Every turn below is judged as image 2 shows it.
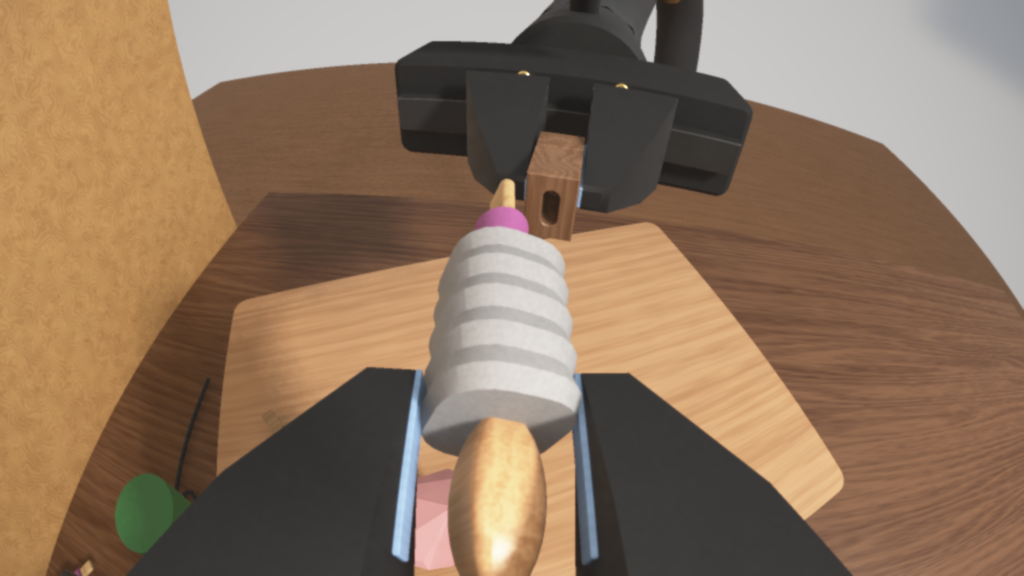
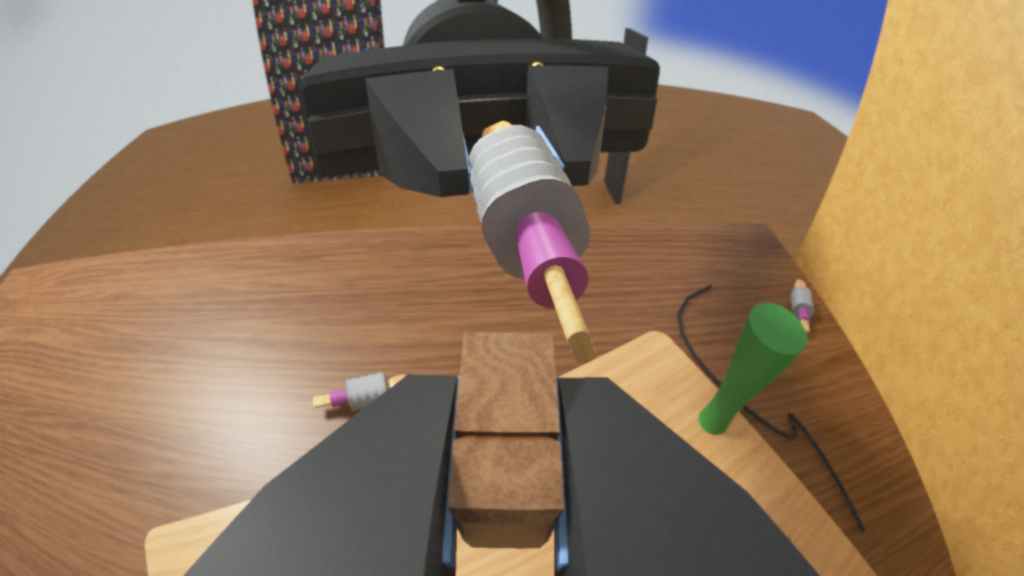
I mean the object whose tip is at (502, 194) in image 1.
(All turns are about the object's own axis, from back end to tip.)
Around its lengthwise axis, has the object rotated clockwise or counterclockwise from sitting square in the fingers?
Counterclockwise

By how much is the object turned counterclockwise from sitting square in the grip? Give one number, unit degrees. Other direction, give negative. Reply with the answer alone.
+22

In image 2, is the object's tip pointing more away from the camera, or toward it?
Toward
